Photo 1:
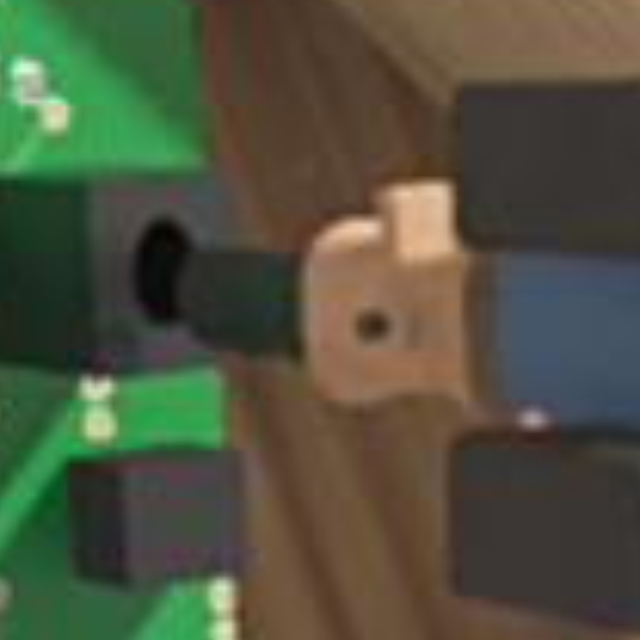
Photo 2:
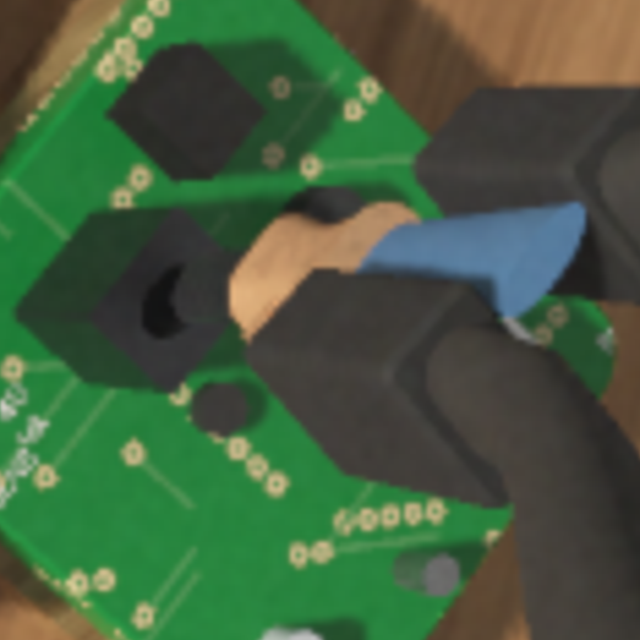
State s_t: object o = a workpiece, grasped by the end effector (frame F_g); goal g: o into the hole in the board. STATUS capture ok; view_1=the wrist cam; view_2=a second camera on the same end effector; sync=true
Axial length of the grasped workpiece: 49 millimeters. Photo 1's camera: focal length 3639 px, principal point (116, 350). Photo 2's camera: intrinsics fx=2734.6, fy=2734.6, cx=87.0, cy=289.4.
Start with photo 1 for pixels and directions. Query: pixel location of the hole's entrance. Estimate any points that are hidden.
(167, 274)

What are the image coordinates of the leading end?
(208, 296)

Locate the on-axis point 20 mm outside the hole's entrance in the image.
(353, 291)

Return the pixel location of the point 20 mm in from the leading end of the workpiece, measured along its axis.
(420, 318)

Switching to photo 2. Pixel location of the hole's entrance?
(174, 301)

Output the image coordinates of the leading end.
(201, 287)

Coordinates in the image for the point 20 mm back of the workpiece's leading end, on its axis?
(320, 277)

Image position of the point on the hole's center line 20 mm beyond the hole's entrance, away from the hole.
(297, 306)

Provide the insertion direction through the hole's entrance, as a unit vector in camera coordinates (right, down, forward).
[-0.40, -0.02, 0.92]

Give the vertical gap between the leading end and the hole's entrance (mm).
3.9

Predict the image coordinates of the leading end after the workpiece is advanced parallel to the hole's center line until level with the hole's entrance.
(179, 286)

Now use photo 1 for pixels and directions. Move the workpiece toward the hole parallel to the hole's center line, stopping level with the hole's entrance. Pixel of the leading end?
(174, 293)

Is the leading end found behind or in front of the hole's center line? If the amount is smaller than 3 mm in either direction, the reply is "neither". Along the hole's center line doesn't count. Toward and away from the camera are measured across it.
neither

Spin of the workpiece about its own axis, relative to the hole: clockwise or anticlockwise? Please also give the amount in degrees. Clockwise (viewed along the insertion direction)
1 degree anticlockwise

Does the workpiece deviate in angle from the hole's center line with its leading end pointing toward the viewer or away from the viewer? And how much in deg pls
3 degrees toward

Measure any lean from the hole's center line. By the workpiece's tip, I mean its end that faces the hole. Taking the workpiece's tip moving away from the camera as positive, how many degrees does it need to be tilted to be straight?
3°
